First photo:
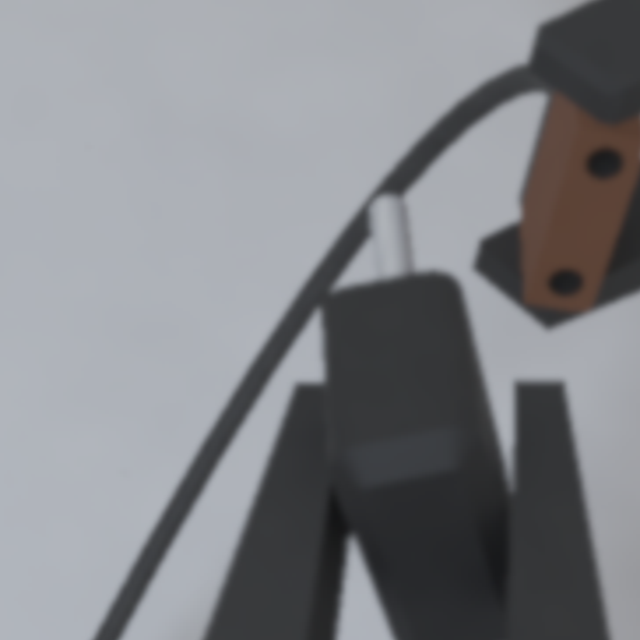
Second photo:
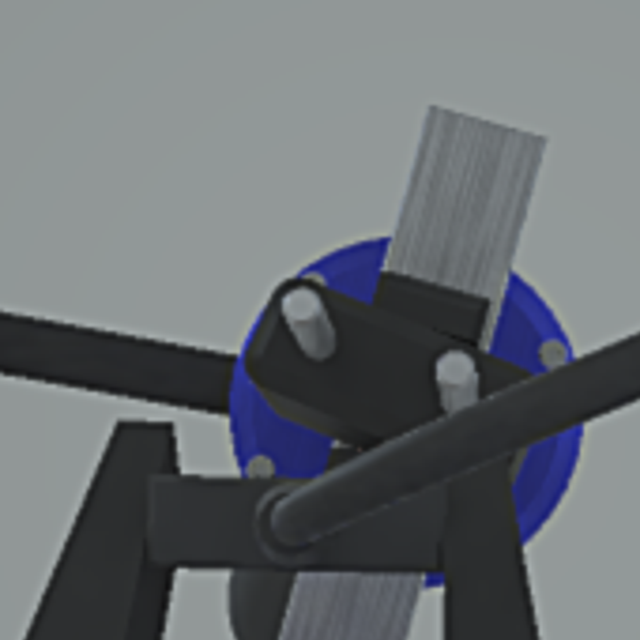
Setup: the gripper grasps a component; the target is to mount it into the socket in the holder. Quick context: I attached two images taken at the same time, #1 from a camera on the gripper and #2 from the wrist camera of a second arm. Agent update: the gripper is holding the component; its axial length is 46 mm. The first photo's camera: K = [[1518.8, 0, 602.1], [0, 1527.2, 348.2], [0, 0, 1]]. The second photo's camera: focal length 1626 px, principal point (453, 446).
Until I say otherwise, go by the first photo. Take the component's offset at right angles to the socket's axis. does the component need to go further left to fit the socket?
no
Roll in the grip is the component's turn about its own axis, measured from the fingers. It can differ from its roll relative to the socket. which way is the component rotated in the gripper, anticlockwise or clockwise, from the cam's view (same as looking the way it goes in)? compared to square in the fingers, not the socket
anticlockwise
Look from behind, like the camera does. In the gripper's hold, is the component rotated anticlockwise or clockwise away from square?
It's rotated anticlockwise by 7 degrees.
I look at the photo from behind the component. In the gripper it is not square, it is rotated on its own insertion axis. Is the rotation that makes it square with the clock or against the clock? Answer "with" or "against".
with
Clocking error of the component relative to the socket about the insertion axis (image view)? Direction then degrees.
CCW 22 deg
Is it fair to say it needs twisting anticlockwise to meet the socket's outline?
No
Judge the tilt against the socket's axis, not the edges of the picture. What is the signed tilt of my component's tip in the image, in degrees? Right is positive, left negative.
-5°
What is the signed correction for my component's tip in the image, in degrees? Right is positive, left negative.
5°
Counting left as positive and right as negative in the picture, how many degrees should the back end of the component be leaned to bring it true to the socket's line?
5°
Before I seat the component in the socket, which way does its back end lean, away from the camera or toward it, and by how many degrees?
Away from the camera, by 4 degrees.
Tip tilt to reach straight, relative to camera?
4° away from the camera.
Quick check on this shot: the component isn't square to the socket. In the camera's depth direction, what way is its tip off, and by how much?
Toward the camera, 4°
